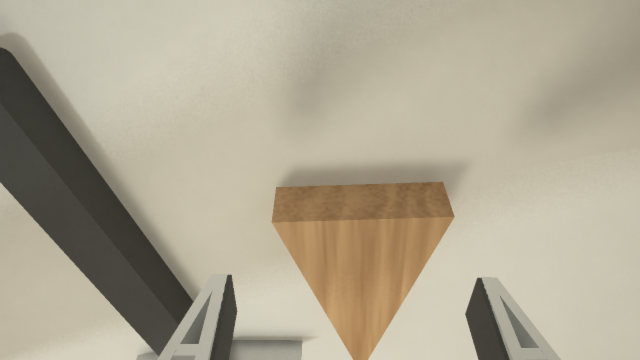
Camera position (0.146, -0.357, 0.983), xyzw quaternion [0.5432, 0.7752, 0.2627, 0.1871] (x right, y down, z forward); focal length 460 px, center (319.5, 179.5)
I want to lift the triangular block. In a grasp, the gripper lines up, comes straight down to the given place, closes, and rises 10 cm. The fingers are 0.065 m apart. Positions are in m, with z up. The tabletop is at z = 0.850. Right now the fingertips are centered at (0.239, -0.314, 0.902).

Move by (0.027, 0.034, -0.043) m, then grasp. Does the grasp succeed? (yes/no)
no
